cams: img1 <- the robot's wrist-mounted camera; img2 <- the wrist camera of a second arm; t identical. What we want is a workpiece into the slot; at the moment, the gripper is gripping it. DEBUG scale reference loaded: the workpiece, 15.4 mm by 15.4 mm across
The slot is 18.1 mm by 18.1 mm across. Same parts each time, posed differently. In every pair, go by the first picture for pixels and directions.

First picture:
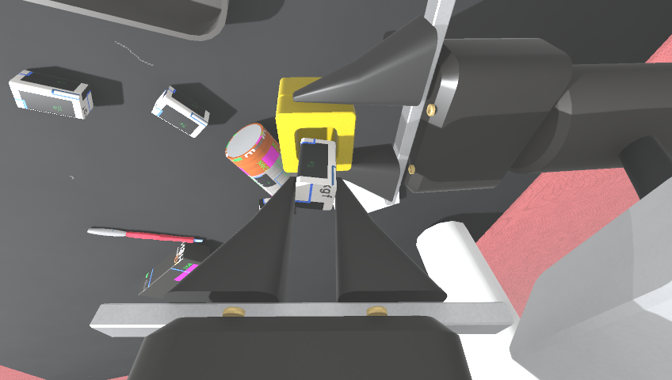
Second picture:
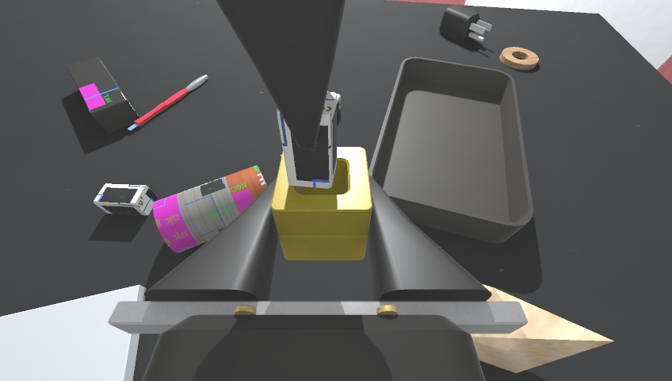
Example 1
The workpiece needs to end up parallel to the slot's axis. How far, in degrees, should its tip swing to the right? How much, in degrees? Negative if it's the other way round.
-4

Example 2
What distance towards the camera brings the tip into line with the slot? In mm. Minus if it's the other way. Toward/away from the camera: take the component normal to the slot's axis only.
3.5

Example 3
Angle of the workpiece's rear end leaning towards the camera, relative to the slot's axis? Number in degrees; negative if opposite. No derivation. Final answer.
0
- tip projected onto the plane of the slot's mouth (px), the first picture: (317,151)
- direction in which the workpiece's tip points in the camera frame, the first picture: [-0.02, -0.74, 0.67]

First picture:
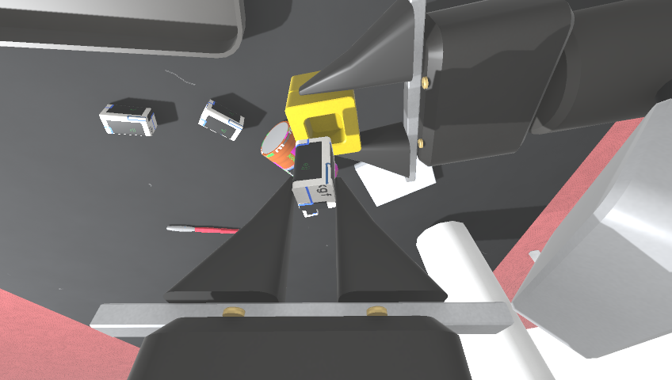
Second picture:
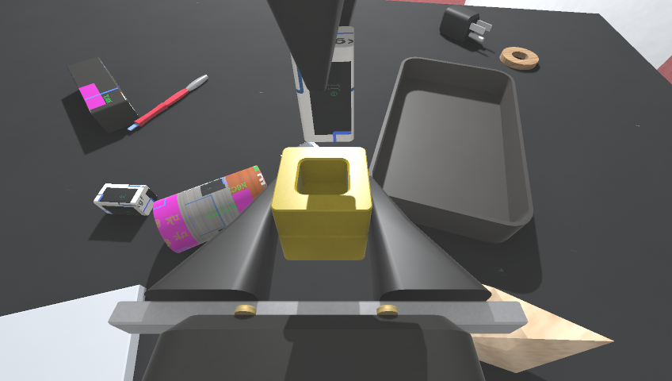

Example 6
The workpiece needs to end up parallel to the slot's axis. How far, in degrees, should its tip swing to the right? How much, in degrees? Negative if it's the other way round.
1

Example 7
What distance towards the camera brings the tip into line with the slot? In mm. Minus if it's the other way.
-1.8

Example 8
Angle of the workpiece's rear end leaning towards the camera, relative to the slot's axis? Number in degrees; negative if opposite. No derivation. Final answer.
-2
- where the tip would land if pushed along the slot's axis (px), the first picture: (316,128)
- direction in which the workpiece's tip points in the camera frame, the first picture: [-0.04, -0.78, 0.63]

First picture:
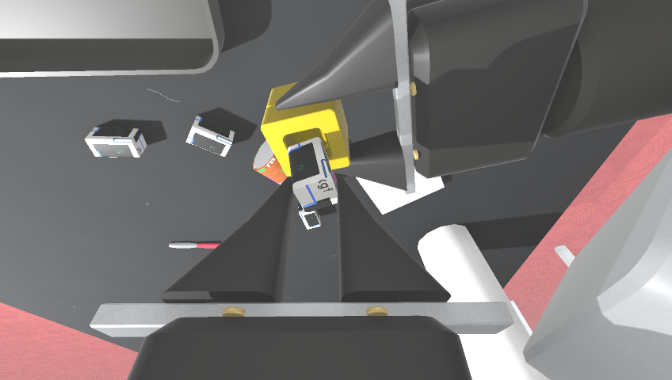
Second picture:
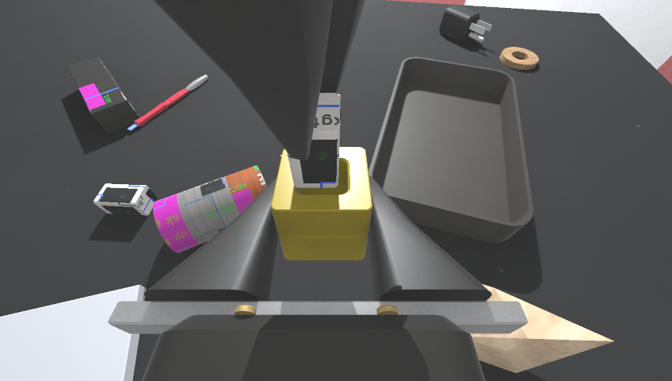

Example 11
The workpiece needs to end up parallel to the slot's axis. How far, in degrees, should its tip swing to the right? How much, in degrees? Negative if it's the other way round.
10

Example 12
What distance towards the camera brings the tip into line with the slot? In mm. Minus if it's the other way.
2.2

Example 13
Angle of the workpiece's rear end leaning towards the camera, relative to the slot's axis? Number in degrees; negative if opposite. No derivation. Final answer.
5
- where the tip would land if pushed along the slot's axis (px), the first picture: (309,151)
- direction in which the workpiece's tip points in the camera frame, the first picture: [-0.20, -0.69, 0.69]

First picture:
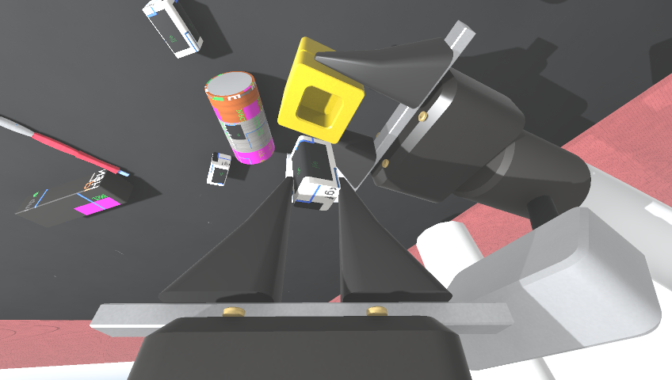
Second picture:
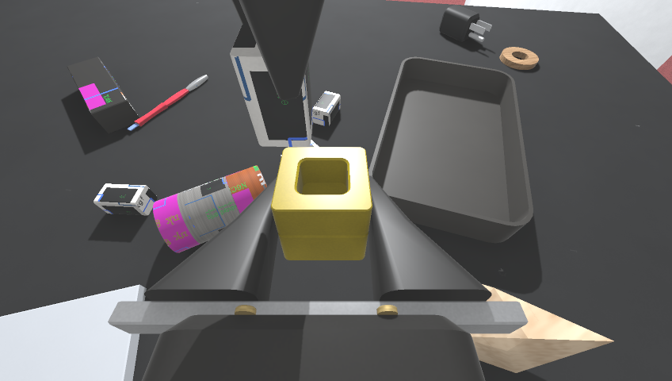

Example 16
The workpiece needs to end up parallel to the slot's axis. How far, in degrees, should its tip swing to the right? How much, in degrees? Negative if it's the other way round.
9

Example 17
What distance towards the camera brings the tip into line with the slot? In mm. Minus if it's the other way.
9.9

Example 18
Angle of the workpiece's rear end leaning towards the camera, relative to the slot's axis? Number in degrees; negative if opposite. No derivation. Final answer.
-3
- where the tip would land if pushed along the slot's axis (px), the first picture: (312,126)
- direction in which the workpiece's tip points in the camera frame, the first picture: [-0.16, -0.77, 0.62]

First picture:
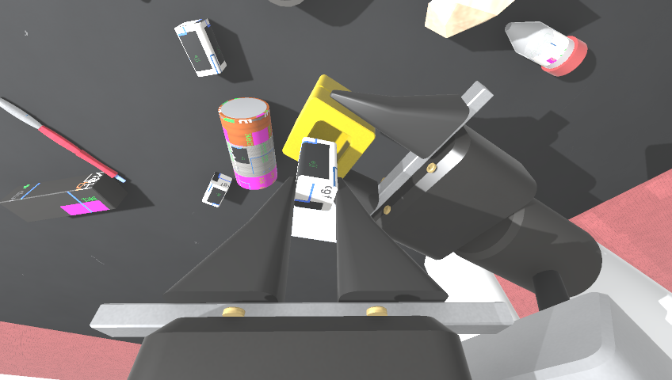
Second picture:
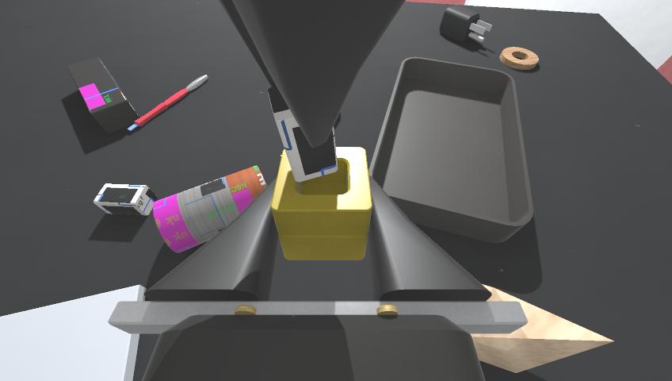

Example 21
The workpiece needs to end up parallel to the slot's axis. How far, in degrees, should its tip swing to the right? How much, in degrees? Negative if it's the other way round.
8

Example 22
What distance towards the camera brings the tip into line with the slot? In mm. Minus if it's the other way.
2.9

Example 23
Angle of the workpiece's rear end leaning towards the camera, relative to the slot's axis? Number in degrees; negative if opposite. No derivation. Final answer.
-7
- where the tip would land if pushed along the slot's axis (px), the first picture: (318,147)
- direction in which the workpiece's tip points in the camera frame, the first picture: [-0.02, -0.74, 0.67]

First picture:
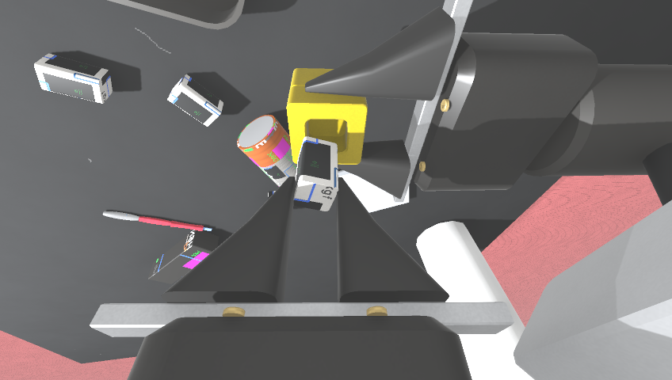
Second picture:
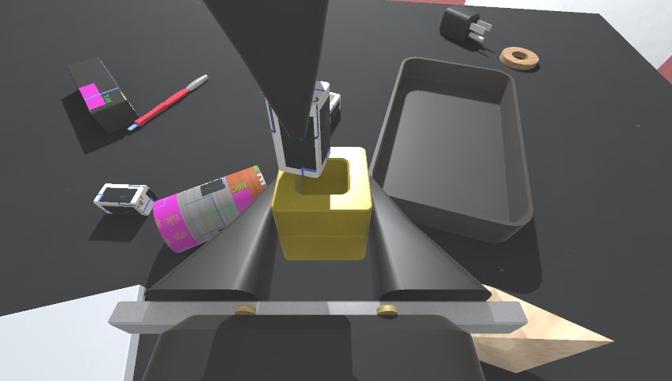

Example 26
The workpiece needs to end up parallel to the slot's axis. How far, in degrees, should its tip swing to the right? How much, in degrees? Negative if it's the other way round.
0

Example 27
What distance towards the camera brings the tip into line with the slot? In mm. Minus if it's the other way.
6.6

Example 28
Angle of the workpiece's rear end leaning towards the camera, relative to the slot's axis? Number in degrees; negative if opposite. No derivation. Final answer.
0
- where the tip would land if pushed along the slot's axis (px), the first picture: (317,148)
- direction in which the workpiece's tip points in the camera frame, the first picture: [-0.02, -0.74, 0.67]
